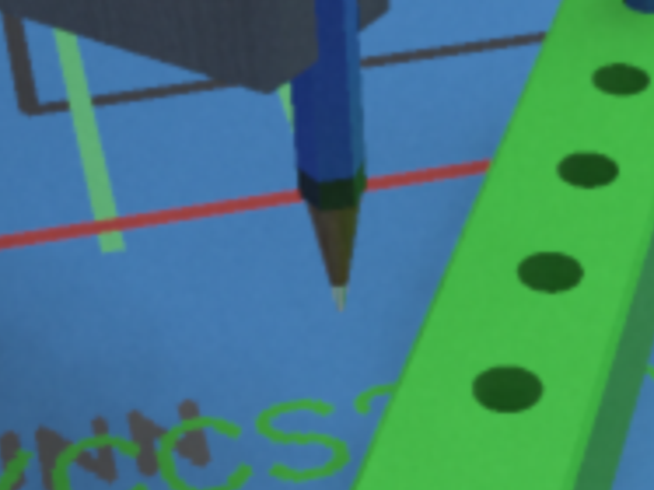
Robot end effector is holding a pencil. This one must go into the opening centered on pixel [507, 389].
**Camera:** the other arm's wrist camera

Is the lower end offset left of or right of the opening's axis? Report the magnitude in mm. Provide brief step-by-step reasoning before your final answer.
Lower end at (340, 309), opening at (507, 389)
Gap along the axis ≈ 1.0 mm
Pushed straight in, it lands at (341, 316)
Its miss has a component of 164.0 px left
Scale that way ≈ 9.0 px/mm
Offset = 164.0 / 9.0 = 18.2 mm
=> Left, 18.2 mm

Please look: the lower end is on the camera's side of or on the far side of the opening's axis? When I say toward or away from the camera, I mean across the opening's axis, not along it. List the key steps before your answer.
Lower end at (340, 309), opening at (507, 389)
Gap along the axis ≈ 1.0 mm
Pushed straight in, it lands at (341, 316)
Its miss has a component of 76.8 px away from the camera
Scale that way ≈ 5.88 px/mm
Offset = 76.8 / 5.88 = 13.1 mm
=> Far side

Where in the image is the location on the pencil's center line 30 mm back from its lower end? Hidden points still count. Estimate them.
(325, 83)

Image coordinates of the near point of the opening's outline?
(509, 413)

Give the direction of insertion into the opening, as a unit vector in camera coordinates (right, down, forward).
[-0.02, 0.73, 0.69]

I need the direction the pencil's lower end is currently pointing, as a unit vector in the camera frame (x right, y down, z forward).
[-0.02, 0.72, 0.69]

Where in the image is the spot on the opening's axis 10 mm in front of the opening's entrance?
(508, 318)
